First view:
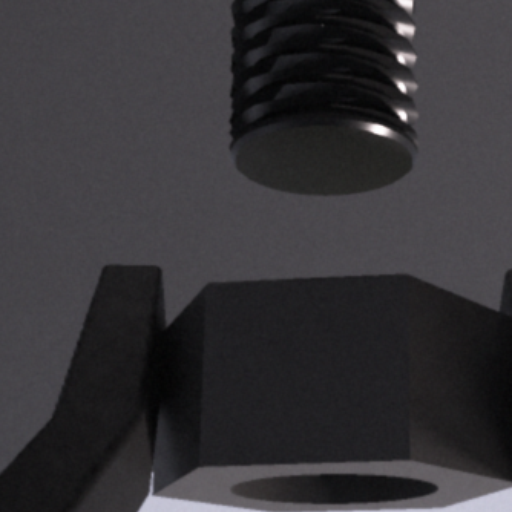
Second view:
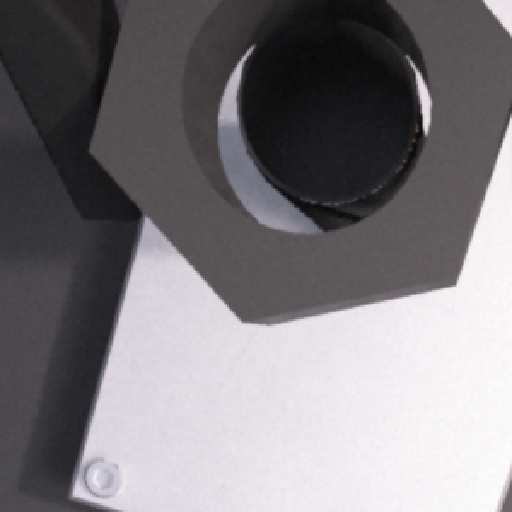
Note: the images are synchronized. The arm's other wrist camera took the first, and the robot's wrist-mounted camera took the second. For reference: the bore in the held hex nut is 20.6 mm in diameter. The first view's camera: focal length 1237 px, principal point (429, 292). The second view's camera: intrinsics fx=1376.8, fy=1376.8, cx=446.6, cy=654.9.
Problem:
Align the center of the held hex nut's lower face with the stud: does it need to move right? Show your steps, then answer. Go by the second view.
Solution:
Leading end at (326, 134), stud at (327, 107)
Gap along the axis ≈ 15.8 mm
Pushed straight on, it lands at (340, 157)
Its miss has a component of 11.6 px right
Scale that way ≈ 9.51 px/mm
Offset = 11.6 / 9.51 = 1.2 mm
Final answer: no
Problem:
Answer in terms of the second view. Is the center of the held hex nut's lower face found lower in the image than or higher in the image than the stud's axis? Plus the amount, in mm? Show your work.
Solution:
Leading end at (326, 134), stud at (327, 107)
Gap along the axis ≈ 15.8 mm
Pushed straight on, it lands at (340, 157)
Its miss has a component of 50.2 px toward the bottom of the picture
Scale that way ≈ 10.07 px/mm
Offset = 50.2 / 10.07 = 5.0 mm
Final answer: lower, 5.0 mm
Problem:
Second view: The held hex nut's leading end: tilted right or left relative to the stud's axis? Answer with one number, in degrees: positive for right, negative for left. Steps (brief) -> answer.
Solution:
Leading end at (326, 134)
10 mm back along its center line: (315, 117)
If it were straight, that would be at (316, 117)
The difference has a component of 1.4 px left
At about 11.47 px/mm, that's 1.4 / 11.47 = 0.1 mm
Its tail end leans asin(0.1 / 10) = 1° that way, so its leading end points right
Final answer: 1
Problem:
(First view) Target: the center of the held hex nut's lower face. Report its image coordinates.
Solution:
(335, 324)
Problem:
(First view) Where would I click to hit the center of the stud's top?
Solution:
(324, 163)
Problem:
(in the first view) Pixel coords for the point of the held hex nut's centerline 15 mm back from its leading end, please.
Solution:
(334, 470)
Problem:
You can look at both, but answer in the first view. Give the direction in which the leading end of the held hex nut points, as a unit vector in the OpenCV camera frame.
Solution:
[-0.02, -0.95, 0.30]
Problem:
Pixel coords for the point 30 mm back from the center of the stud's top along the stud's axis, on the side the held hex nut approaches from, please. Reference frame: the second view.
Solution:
(295, 45)
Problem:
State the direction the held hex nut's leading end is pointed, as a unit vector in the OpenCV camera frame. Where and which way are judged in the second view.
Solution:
[0.02, -0.22, 0.98]
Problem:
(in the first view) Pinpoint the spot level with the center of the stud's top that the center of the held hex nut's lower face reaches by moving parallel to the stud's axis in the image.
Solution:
(334, 181)
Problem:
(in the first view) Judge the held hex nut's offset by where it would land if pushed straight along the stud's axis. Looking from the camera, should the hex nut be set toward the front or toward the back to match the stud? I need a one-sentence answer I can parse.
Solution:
It should be set toward the front.
